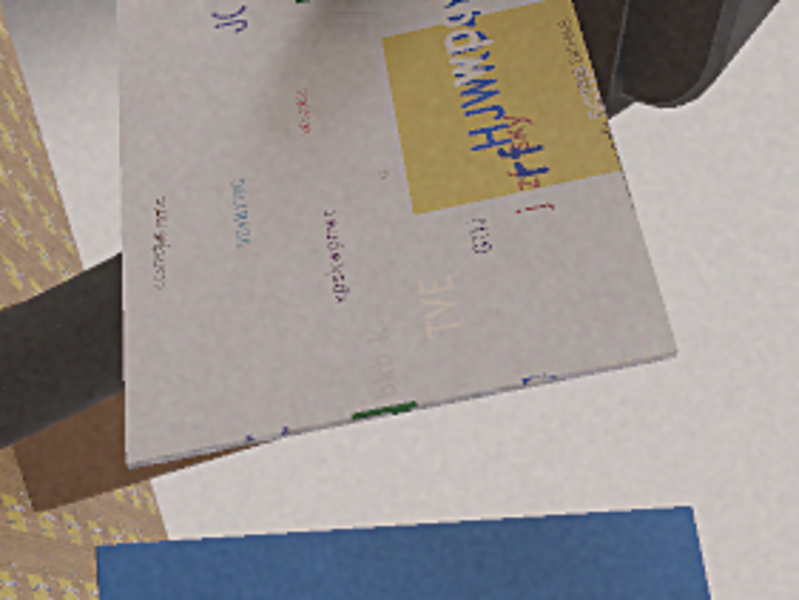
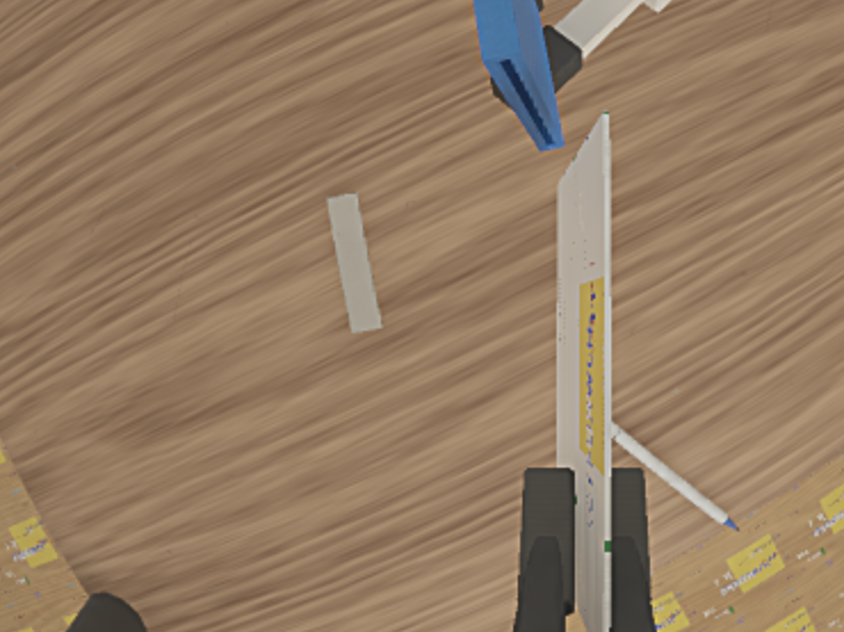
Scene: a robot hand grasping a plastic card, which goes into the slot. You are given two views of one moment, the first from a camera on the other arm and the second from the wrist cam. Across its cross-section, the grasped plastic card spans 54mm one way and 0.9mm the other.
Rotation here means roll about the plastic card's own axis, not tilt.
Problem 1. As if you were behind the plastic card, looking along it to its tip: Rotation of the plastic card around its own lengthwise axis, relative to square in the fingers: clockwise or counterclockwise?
clockwise
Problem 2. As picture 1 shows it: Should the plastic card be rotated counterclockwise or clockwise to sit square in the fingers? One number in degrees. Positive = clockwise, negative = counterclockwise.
9
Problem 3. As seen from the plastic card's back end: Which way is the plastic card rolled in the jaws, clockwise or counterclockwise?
clockwise
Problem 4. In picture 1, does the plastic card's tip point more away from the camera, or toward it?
toward
